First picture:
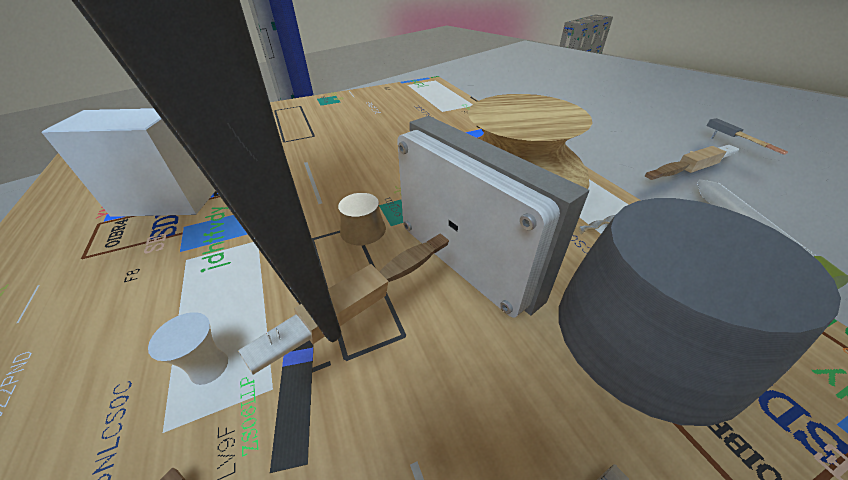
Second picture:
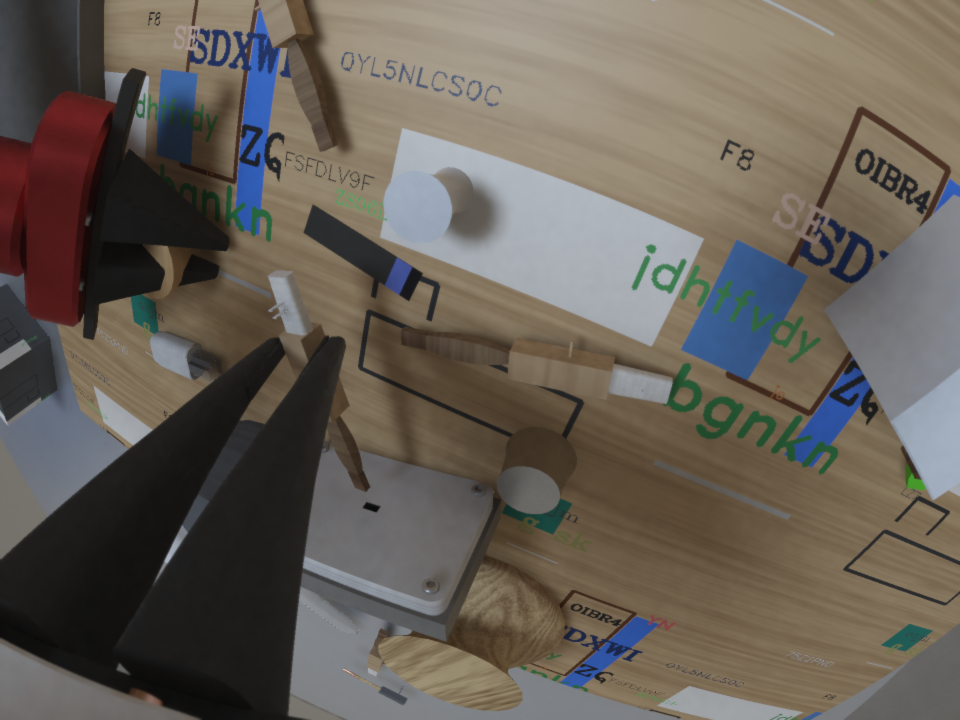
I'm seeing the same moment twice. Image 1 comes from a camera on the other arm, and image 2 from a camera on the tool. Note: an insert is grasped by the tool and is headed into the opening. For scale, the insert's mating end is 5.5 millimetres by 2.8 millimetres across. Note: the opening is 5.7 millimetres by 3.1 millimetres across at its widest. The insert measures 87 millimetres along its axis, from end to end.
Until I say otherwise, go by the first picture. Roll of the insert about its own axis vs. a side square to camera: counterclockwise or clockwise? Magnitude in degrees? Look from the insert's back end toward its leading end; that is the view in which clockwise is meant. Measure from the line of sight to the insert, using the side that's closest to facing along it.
Hard to tell from this view: somewhere between 18° counterclockwise and 53° counterclockwise. I'd look again from closer, or from another side.
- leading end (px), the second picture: (362,487)
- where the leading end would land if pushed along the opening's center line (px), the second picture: (365,502)

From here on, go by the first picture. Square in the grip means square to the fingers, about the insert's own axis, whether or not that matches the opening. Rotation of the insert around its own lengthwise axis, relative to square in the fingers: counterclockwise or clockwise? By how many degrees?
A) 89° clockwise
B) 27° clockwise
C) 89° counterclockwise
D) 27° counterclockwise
B
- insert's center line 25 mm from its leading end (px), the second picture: (341,438)

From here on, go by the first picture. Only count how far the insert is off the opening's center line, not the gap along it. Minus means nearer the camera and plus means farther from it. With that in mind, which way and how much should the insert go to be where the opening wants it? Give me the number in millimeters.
+1.1 mm
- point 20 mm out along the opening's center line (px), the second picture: (364,468)
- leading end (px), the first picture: (444,239)
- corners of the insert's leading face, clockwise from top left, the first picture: (440,233), (449,240), (448,244), (439,237)
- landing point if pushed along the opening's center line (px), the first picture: (457,231)
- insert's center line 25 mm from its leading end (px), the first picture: (402,264)
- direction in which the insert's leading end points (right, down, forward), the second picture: [0.14, 0.82, 0.56]

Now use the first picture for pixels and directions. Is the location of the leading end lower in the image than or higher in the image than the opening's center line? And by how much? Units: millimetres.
3.2 mm lower

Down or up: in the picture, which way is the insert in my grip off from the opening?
down

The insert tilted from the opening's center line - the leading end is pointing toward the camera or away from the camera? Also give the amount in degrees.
9° away

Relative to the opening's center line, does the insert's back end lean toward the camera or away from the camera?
toward
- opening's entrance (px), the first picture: (453,225)
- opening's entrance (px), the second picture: (371,507)
